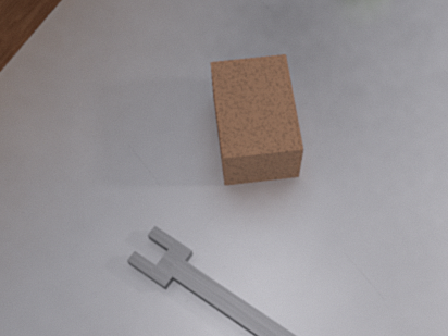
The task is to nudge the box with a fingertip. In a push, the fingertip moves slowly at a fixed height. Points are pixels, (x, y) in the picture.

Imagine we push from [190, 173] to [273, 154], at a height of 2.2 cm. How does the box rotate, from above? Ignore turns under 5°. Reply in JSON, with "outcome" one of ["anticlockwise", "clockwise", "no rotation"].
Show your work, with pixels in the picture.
In the picture, it goes mostly right.
The center of mass is at [255, 120].
The push's line passes below the center of mass.
Pushing right, below the center of mass, turns it counterclockwise.
Answer: {"outcome": "anticlockwise"}
